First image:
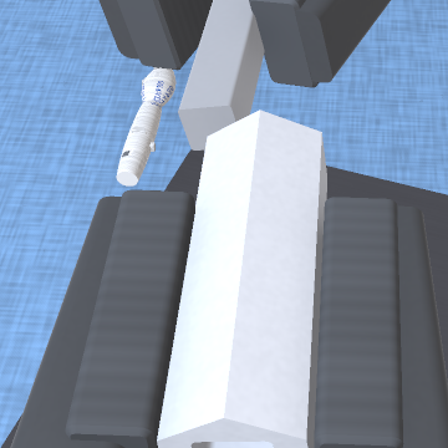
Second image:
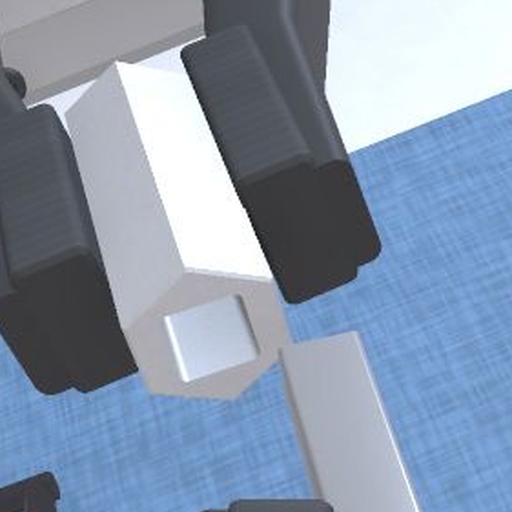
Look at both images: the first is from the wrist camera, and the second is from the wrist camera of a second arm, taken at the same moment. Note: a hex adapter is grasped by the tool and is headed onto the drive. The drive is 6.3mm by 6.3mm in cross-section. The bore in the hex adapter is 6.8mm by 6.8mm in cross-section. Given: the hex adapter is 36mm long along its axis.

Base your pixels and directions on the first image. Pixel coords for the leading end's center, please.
(268, 155)
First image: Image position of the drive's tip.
(210, 128)
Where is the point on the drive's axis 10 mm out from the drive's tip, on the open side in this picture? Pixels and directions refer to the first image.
(194, 189)
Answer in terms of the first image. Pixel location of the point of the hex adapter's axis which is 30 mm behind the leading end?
(243, 402)
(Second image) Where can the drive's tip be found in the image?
(322, 369)
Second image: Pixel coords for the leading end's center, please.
(210, 338)
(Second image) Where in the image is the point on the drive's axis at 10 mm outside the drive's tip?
(297, 291)
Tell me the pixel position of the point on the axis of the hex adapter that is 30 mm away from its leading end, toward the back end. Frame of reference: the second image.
(148, 154)
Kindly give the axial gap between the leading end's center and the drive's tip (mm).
5.9 mm
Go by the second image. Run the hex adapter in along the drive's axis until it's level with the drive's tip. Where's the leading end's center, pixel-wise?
(222, 387)
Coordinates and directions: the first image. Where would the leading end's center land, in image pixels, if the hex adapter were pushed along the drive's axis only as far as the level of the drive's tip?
(275, 120)
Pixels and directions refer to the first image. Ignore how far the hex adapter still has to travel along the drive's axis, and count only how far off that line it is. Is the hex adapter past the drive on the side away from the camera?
No
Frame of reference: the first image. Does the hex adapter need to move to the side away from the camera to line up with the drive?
Yes
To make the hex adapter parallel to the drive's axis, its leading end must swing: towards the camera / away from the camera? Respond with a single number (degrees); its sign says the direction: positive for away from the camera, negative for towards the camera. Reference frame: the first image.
2
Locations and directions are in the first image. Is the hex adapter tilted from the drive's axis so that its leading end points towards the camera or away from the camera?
towards
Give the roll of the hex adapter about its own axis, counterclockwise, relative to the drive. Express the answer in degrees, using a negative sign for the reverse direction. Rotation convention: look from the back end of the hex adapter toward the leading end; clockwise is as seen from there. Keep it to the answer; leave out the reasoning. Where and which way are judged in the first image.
-6
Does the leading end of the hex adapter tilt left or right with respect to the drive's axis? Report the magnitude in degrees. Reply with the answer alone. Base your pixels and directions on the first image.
left, 4°
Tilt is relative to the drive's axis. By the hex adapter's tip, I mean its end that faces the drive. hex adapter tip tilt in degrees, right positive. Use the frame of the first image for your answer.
-4
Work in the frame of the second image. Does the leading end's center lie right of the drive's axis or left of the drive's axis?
left
